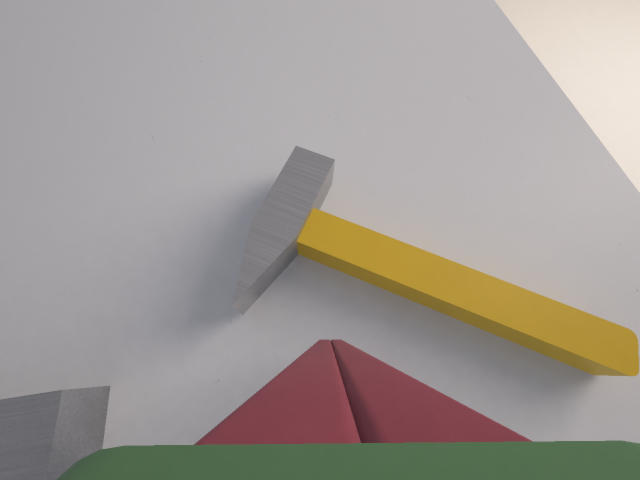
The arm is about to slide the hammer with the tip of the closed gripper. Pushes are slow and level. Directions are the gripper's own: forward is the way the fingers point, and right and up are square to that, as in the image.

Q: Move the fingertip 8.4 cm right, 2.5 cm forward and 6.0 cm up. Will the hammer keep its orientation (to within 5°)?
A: No
